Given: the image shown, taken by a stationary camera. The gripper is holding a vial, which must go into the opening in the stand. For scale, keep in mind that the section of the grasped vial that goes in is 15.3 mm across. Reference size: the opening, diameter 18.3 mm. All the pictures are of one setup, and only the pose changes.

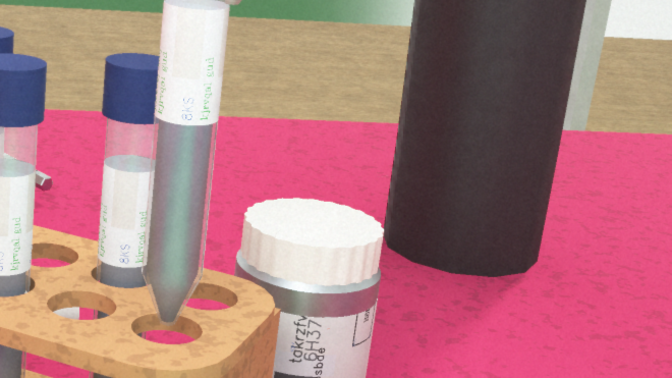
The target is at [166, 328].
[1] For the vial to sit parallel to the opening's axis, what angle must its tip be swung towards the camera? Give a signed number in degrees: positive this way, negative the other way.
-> 0
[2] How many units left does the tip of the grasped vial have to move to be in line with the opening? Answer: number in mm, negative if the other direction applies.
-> 0.0

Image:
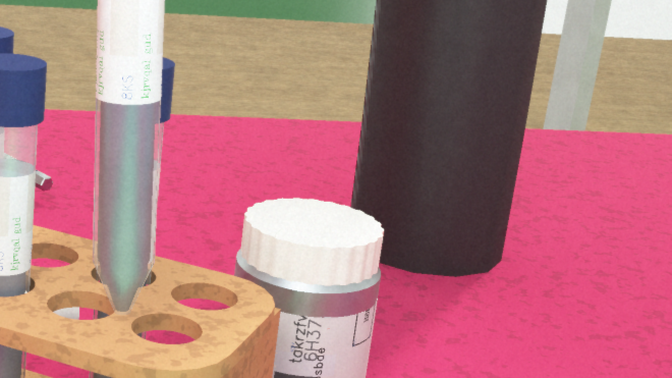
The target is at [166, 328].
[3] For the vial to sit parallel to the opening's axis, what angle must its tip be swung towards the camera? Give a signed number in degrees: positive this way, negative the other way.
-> -2
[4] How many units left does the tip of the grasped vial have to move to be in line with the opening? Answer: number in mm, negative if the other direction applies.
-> -11.6

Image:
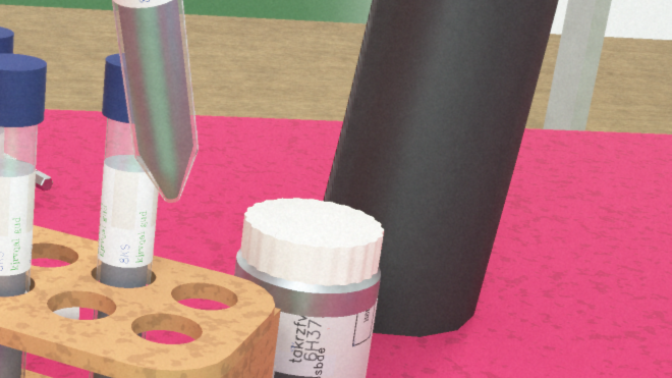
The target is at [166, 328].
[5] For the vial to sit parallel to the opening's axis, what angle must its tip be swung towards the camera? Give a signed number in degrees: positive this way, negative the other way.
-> +16
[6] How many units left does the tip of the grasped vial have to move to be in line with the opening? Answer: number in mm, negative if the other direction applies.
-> -1.6

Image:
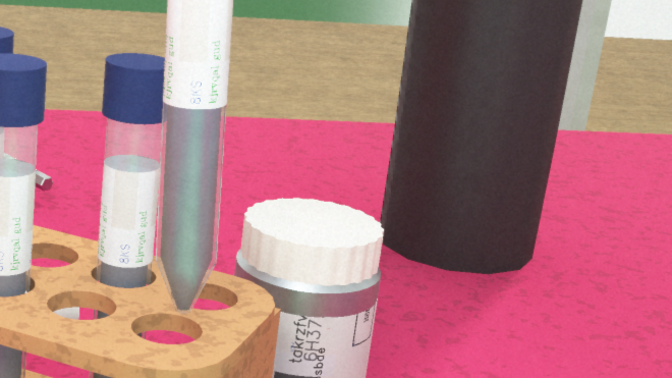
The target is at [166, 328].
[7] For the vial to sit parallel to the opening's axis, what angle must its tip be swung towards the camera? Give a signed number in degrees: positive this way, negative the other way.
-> -1
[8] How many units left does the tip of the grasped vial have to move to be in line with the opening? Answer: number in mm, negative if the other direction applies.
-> +3.7

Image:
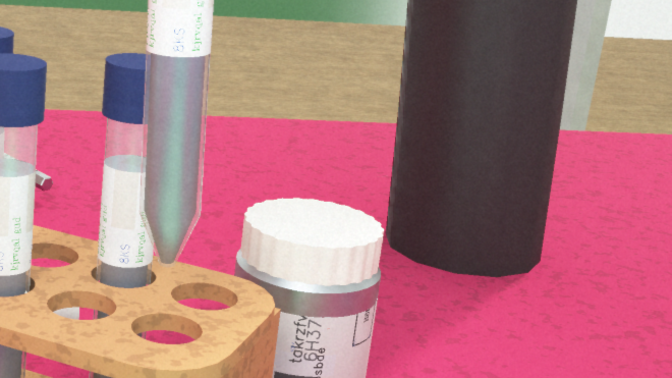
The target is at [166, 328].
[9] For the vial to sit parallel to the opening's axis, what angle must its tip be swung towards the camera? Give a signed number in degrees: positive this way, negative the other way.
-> -1
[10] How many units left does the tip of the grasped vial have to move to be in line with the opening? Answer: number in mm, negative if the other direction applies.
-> -1.4

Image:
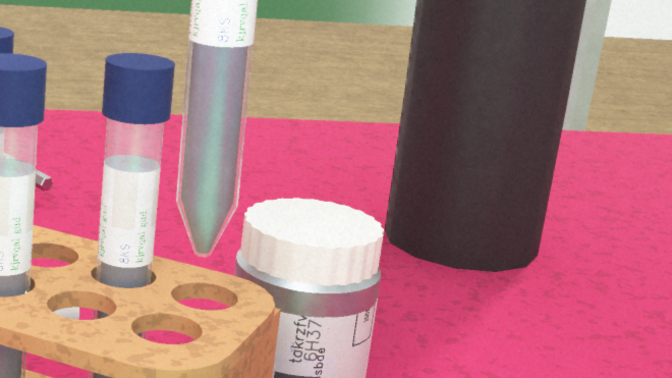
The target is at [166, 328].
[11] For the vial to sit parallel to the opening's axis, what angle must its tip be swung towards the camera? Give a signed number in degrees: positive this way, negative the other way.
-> -1
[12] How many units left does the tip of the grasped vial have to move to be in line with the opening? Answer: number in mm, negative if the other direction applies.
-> +7.2

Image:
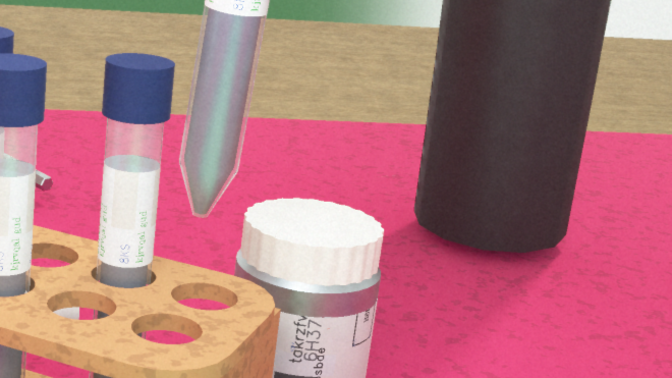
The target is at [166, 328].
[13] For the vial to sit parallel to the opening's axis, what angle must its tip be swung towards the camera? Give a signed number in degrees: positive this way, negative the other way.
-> +1
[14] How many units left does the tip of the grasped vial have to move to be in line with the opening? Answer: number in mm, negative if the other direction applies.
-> +5.7
